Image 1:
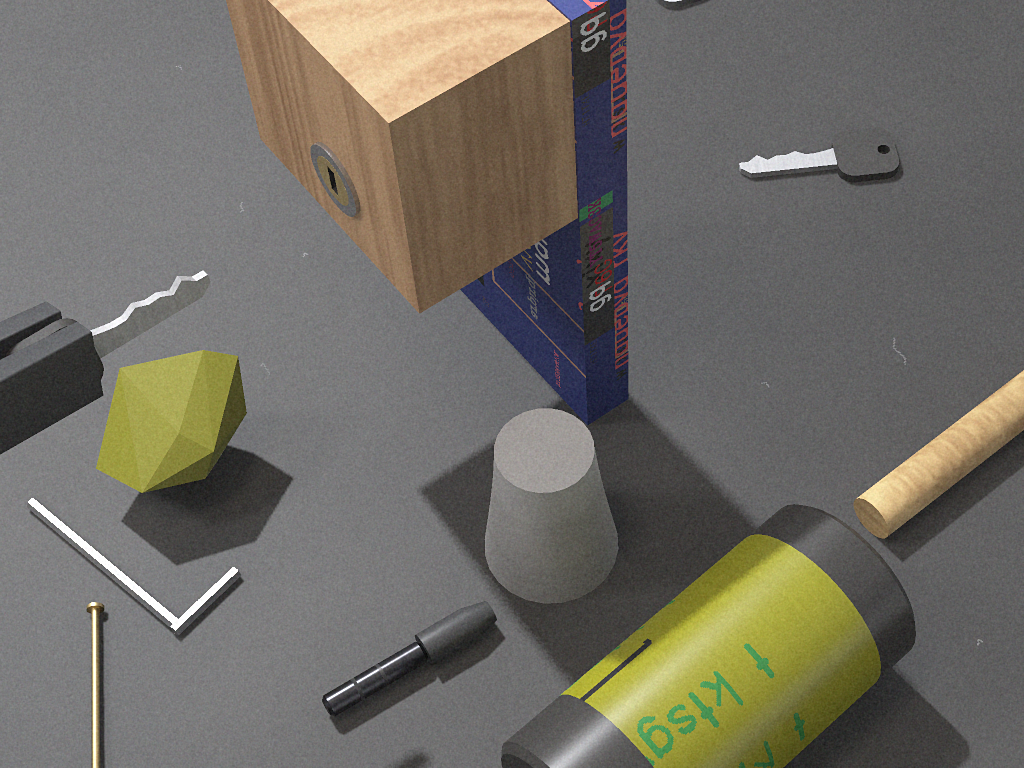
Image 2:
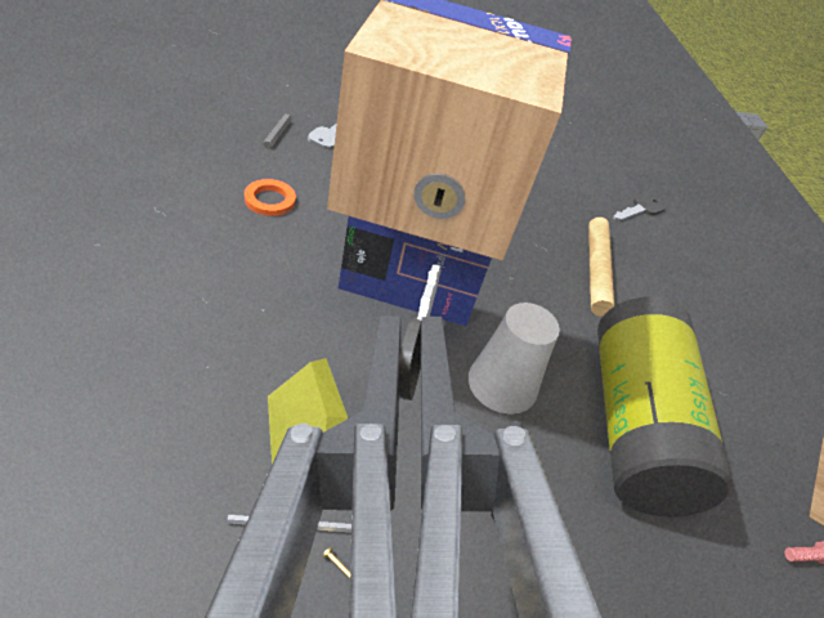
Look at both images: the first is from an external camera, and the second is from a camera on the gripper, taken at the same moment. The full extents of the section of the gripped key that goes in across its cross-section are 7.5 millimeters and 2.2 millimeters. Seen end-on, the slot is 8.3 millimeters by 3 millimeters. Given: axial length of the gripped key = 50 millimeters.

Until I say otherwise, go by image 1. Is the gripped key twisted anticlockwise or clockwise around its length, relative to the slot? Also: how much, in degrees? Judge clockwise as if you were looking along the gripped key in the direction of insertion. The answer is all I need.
12° anticlockwise
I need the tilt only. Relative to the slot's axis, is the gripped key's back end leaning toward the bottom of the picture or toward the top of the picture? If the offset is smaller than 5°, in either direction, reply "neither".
neither
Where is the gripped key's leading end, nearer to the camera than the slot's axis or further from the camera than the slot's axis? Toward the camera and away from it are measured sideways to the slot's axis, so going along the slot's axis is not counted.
Nearer
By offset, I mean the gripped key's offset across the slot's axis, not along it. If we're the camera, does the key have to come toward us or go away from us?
away from us
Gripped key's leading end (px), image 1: [206, 276]
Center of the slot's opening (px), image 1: [332, 180]
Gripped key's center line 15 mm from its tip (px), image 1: [151, 309]
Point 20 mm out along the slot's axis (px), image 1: [262, 220]
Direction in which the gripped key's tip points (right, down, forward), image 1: [0.80, -0.53, 0.30]
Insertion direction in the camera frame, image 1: [0.81, -0.51, 0.30]
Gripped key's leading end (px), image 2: [436, 267]
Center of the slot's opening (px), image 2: [439, 197]
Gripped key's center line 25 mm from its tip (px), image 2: [421, 321]
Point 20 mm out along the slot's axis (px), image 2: [428, 229]
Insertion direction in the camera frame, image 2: [0.21, -0.69, 0.70]
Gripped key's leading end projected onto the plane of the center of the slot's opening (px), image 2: [455, 201]
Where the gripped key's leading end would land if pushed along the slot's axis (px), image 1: [347, 195]
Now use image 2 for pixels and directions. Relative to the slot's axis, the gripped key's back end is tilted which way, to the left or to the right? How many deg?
1° right
